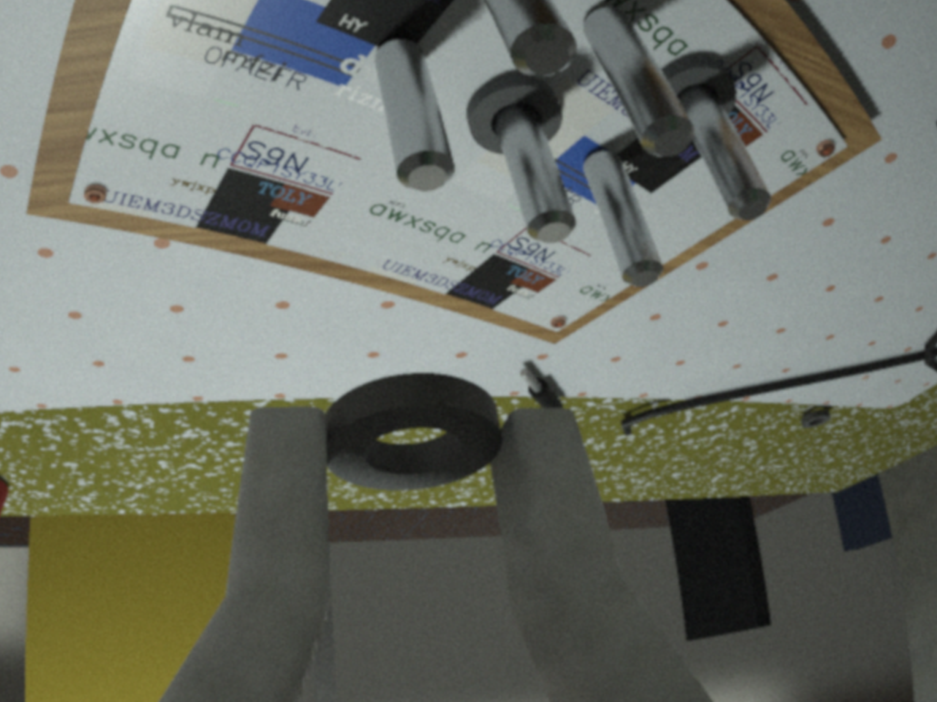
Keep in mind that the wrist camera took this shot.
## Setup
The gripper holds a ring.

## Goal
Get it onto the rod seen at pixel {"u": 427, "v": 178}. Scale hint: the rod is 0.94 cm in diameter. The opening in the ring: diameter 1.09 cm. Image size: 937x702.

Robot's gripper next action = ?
Swing the ring's back end 8° away from the camera, pivoting on its leading end. Move the ring 7 mm right and 9 mm away from the camera. Then guide it straight on.

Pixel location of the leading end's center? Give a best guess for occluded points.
[409, 420]

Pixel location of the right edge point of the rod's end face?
[446, 175]

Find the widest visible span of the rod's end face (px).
39 px

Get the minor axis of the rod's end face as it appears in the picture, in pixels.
26 px

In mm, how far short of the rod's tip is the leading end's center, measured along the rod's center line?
44 mm

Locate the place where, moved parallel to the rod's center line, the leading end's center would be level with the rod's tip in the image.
[372, 146]

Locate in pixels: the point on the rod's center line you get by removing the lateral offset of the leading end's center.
[474, 439]

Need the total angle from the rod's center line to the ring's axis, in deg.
8°
